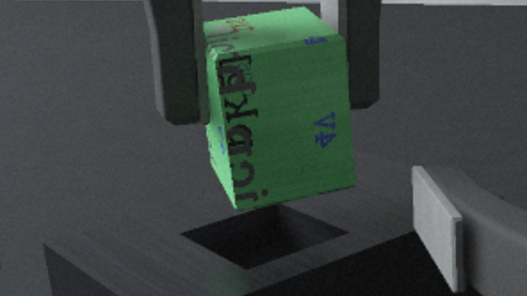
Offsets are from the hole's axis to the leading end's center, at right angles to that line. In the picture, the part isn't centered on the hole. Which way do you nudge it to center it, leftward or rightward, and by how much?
Leftward, 4.8 mm
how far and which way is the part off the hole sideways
4.8 mm right
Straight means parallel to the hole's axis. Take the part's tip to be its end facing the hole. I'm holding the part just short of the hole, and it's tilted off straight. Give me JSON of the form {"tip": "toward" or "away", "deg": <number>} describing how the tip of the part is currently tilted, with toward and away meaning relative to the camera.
{"tip": "away", "deg": 5}
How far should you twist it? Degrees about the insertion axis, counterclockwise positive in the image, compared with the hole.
+21
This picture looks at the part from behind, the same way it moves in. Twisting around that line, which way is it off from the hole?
Clockwise.
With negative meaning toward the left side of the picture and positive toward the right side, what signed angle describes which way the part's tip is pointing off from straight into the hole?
+2°
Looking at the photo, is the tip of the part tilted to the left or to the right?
To the right.
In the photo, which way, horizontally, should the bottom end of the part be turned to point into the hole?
Left
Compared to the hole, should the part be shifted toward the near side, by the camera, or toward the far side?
Toward the near side, 3.3 mm.
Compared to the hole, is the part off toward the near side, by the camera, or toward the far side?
Toward the far side, 3.3 mm.
